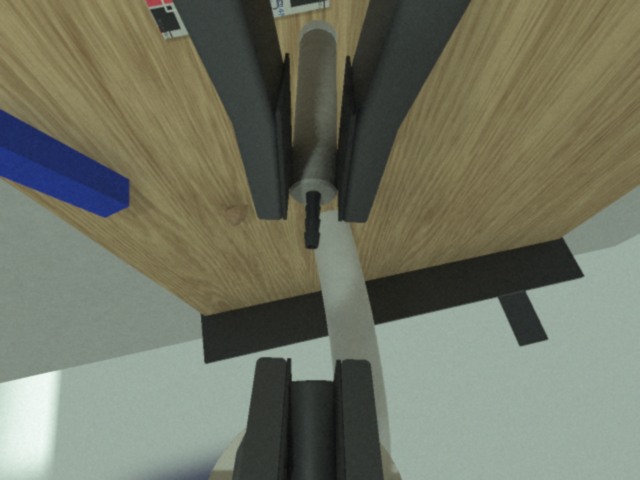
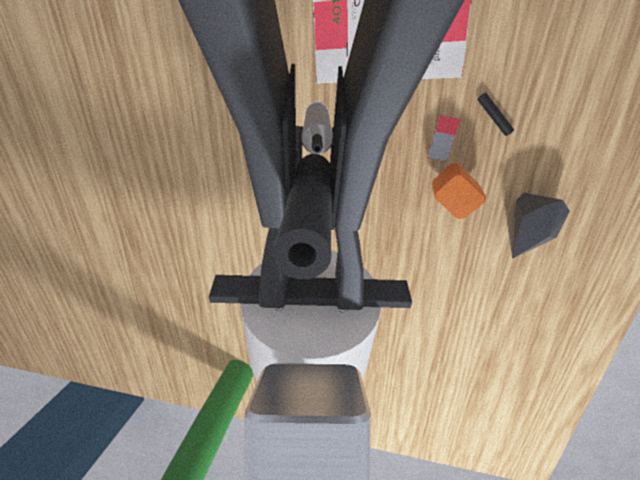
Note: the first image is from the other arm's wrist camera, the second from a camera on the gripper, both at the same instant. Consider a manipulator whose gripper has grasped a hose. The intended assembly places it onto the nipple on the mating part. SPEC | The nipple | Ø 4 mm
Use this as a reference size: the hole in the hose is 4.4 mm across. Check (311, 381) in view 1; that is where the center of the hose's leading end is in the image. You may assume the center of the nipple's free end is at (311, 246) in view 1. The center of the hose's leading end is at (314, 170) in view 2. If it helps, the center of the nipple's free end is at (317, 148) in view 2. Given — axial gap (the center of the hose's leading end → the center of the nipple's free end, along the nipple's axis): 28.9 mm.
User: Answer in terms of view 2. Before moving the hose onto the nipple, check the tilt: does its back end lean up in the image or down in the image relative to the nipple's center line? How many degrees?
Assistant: 0°

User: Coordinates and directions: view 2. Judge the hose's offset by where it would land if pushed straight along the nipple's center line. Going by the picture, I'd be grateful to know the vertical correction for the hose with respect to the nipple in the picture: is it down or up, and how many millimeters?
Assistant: Down, 1.5 mm

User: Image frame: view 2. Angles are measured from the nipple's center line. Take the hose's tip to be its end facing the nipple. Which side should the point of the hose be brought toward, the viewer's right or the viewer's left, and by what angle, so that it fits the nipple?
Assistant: The viewer's left, 2°

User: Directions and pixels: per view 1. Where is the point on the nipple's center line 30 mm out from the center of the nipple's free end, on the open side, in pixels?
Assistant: (307, 386)

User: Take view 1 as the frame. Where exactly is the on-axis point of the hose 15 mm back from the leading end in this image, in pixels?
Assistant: (311, 471)

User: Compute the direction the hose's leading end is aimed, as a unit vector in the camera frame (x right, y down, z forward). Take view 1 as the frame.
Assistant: [-0.02, -0.90, 0.43]

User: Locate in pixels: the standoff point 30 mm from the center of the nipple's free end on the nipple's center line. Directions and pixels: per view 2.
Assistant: (317, 176)

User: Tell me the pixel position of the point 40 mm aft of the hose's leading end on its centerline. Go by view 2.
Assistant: (303, 245)

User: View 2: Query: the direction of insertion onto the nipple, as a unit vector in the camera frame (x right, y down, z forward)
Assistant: [-0.01, -0.48, 0.88]

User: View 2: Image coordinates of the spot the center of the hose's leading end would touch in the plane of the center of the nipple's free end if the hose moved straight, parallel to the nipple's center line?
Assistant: (315, 144)

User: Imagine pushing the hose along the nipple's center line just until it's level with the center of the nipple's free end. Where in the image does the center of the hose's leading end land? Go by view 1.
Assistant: (315, 249)
